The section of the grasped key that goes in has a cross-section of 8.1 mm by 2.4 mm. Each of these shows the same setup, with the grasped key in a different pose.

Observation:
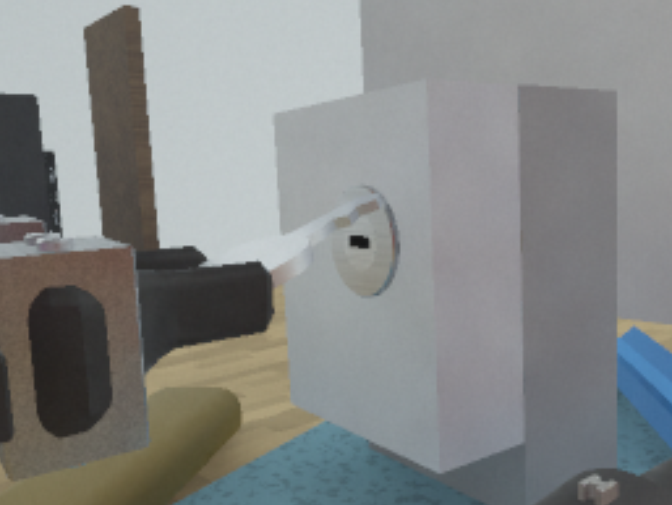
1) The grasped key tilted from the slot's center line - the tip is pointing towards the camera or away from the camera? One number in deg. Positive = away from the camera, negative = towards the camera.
2

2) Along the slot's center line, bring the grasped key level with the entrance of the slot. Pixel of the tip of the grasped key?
[387, 198]

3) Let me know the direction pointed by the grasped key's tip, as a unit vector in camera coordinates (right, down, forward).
[0.71, -0.44, 0.55]

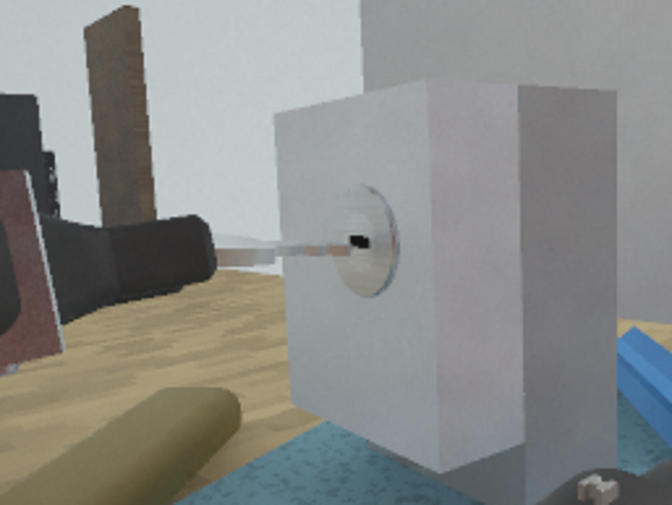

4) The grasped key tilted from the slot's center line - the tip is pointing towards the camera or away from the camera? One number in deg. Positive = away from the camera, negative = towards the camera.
4

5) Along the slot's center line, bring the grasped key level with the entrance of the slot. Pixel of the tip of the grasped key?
[357, 248]

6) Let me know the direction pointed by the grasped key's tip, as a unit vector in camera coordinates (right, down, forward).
[0.77, -0.01, 0.64]
